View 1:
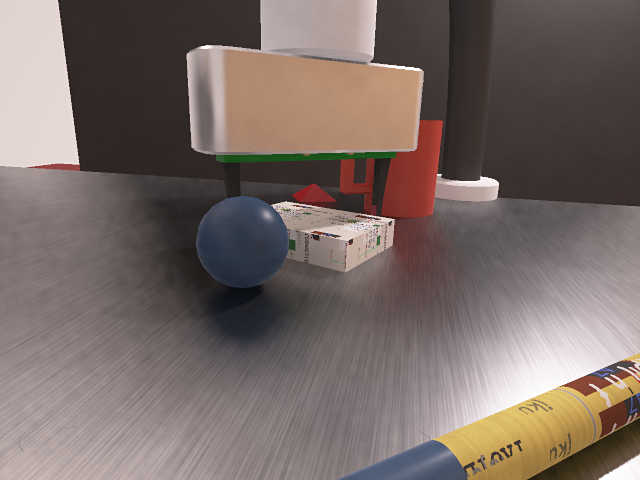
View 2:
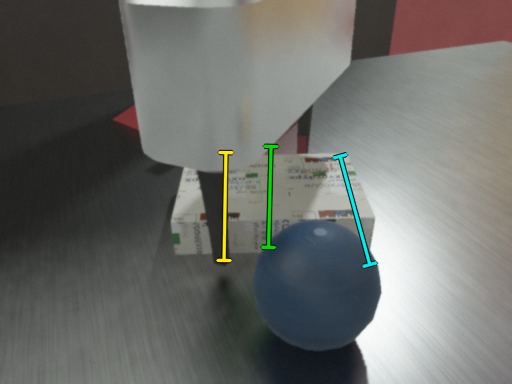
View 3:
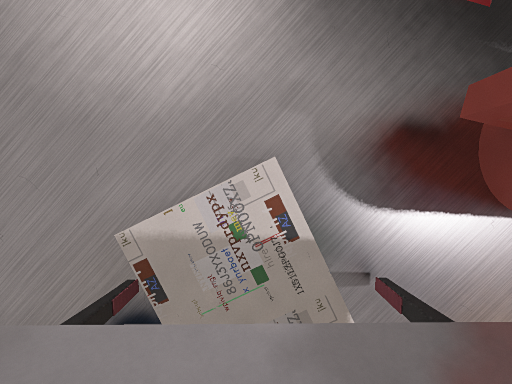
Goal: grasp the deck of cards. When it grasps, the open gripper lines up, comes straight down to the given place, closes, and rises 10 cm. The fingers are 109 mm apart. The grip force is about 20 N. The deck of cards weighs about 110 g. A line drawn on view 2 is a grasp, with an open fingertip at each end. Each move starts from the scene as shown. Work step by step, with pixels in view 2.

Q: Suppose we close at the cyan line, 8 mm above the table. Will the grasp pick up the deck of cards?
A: Open fingertips: (369, 264) and (340, 156)
Way in: clear.
The fingers overlap it by 12 mm from their tips.
Width at the pads: 69 mm
Once gripped, the pads press on it head-on.
Weight: about 110 g
Center of mass: (269, 198), 47 mm horizontally from the middle of where it's gripped
The pads can hold that.
Answer: Yes

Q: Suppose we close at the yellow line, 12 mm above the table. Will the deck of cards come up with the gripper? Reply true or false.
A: Open fingertips: (225, 152) and (224, 260)
Way in: clear.
The fingers overlap it by 7 mm from their tips.
Width at the pads: 69 mm
Once gripped, the pads press on it head-on.
Weight: about 110 g
Center of mass: (269, 198), 25 mm horizontally from the middle of where it's gripped
The pads can hold that.
Answer: true
